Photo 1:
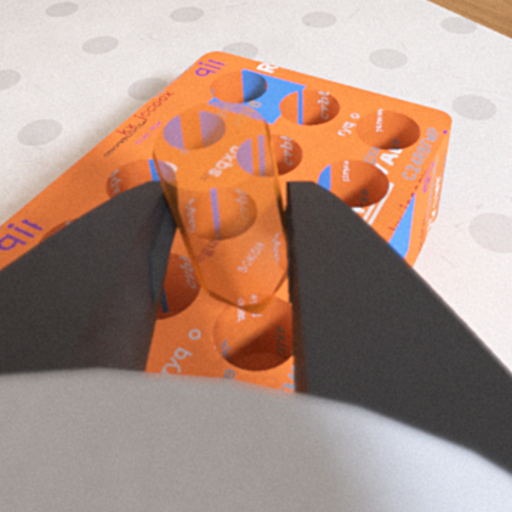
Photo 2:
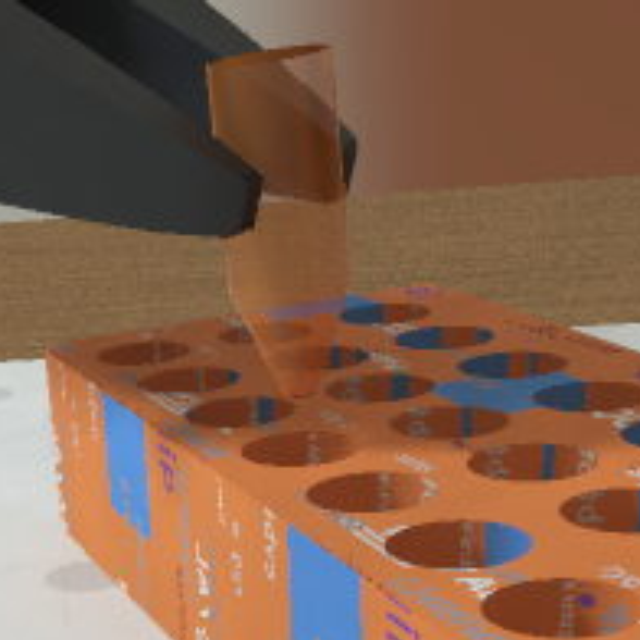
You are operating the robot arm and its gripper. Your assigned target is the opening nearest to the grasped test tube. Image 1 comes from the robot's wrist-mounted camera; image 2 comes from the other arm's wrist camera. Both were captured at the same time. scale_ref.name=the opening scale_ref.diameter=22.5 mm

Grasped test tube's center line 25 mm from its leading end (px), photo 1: (240, 246)
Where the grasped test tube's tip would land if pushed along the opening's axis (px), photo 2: (301, 448)

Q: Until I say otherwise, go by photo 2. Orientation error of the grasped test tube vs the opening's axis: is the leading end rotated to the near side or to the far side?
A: Near side

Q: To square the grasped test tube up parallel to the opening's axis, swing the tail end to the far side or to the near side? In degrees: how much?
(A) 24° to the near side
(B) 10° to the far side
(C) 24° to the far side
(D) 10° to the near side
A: D

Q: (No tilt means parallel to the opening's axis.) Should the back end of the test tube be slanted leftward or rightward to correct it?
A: It should be slanted rightward.

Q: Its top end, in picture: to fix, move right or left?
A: right
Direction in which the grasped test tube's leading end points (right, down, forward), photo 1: [0.13, 0.72, 0.68]
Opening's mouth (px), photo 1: (257, 330)
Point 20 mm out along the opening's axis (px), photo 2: (297, 340)
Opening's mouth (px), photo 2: (300, 448)
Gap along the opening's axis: 9.8 mm
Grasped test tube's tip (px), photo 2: (300, 396)
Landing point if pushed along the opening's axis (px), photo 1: (257, 329)
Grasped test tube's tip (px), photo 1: (256, 304)
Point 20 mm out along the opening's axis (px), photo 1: (254, 277)
